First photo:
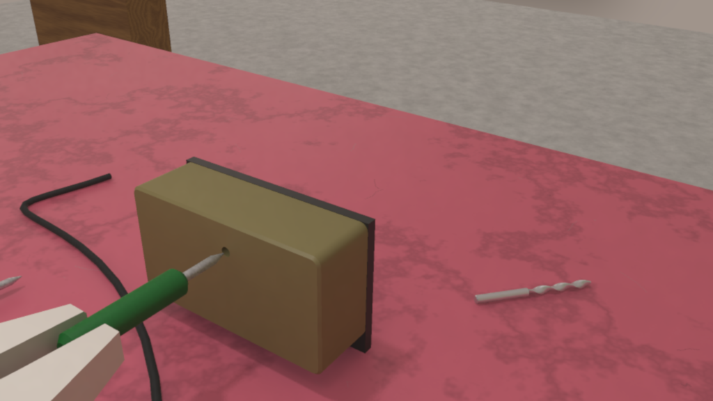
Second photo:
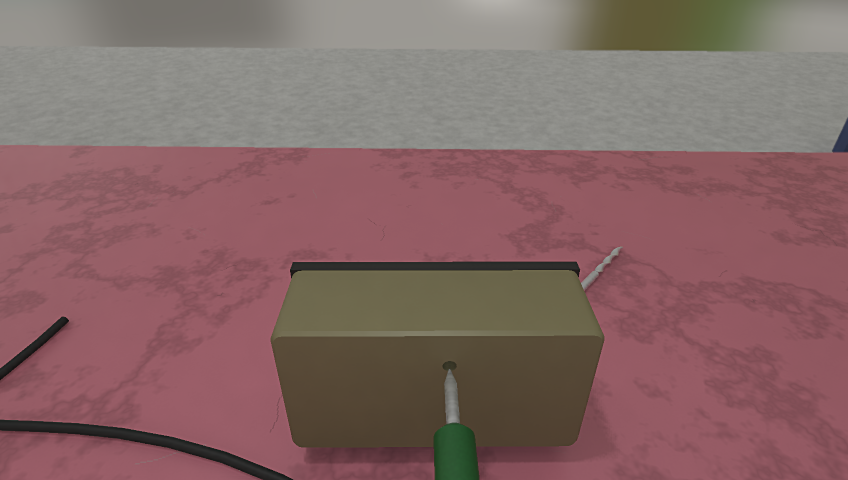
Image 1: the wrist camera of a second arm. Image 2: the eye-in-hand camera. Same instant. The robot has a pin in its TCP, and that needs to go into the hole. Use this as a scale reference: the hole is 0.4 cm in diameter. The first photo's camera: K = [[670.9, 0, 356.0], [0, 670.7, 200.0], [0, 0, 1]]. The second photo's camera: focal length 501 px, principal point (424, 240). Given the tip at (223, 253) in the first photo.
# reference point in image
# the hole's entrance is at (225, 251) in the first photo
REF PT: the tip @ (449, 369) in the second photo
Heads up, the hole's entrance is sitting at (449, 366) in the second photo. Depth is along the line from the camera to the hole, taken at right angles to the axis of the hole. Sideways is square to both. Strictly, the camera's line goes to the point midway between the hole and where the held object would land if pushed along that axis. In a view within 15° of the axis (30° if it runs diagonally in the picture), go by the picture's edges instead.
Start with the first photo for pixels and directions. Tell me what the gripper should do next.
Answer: It's lined up and straight, so push it straight in.
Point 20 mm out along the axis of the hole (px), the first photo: (183, 278)
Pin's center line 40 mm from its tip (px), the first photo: (131, 310)
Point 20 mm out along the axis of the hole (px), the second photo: (453, 428)
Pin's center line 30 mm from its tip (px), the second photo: (456, 470)
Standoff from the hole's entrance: 1.1 mm
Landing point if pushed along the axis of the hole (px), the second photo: (449, 366)
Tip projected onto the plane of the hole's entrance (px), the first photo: (225, 252)
